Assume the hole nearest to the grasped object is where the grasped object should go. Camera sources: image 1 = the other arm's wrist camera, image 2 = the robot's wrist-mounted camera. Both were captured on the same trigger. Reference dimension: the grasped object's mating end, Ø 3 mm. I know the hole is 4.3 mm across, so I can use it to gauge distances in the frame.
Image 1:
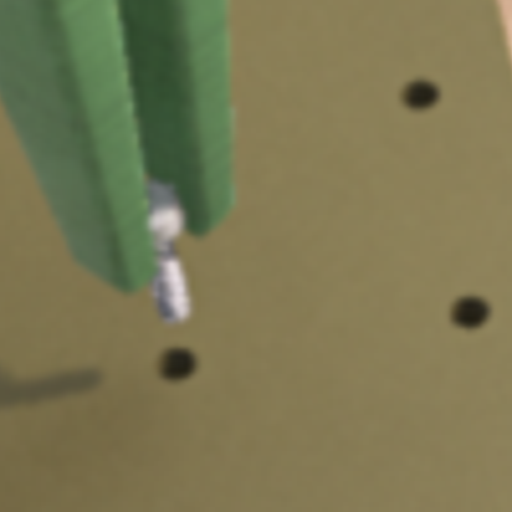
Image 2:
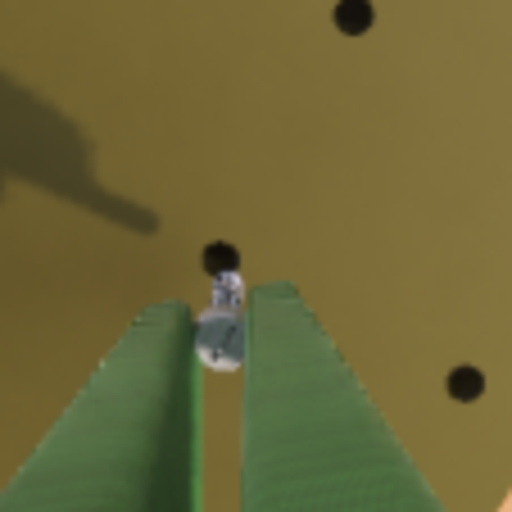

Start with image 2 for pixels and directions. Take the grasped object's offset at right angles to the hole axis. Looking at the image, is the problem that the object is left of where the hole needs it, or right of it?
It's right of it.
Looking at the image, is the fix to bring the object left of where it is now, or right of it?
The fix is to bring it left.
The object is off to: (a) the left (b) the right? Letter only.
b
